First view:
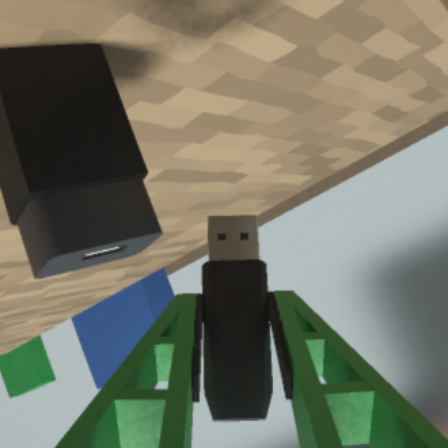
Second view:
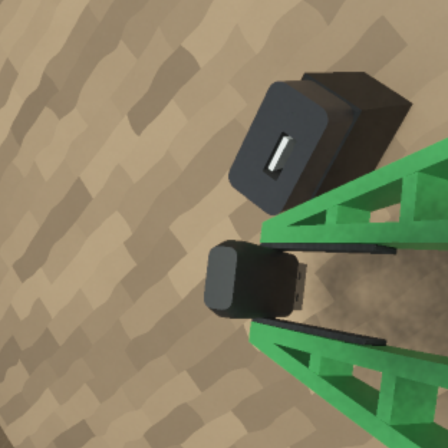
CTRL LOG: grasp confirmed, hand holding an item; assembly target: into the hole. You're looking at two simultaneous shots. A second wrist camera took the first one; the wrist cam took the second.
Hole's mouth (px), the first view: (104, 252)
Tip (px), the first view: (232, 218)
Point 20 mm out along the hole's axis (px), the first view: (132, 327)
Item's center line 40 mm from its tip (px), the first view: (238, 383)
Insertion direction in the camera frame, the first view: [-0.37, -0.91, 0.18]
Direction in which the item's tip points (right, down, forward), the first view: [-0.03, -0.92, 0.39]
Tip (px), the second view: (296, 286)
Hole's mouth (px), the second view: (279, 156)
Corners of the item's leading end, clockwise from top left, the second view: (290, 262), (307, 263), (302, 311), (285, 308)
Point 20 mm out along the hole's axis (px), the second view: (234, 167)
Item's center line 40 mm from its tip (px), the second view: (236, 279)
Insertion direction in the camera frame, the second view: [0.54, -0.25, 0.81]
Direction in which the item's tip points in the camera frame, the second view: [0.35, 0.08, 0.93]
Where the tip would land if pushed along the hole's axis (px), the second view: (305, 281)
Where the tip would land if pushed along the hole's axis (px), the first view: (225, 201)

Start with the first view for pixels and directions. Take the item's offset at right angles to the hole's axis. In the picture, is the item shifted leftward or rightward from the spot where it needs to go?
It's shifted rightward.

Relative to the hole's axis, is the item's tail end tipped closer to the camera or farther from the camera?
Closer

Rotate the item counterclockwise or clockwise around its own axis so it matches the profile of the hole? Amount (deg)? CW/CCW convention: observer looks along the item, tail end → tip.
Clockwise, 32°

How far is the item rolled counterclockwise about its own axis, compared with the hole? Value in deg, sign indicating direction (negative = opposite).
32

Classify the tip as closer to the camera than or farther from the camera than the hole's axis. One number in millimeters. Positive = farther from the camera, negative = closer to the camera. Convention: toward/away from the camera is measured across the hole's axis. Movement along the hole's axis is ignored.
-5.8

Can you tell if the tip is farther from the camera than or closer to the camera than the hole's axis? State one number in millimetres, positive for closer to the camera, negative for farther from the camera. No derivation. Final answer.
5.8

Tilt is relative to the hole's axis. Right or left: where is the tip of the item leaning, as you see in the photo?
right

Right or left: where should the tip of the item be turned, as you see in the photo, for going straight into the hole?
left

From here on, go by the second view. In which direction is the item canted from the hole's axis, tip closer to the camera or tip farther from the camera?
Farther
